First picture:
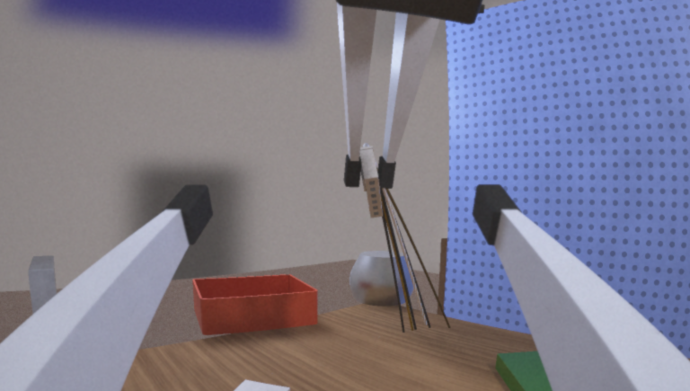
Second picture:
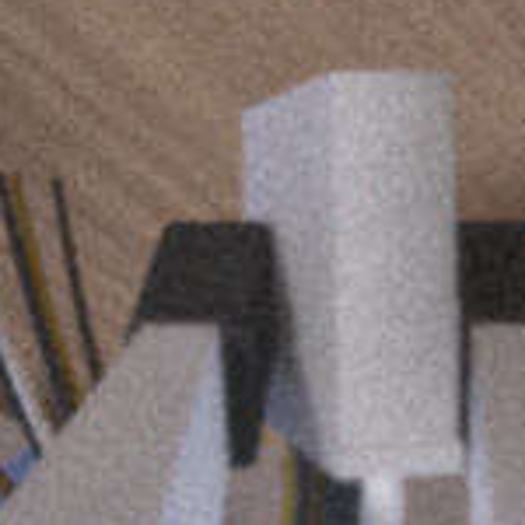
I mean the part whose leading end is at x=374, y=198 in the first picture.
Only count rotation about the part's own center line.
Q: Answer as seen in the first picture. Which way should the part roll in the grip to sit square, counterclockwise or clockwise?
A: Clockwise
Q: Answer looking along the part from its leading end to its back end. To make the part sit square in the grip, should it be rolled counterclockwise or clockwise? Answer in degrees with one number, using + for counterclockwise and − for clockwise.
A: -16
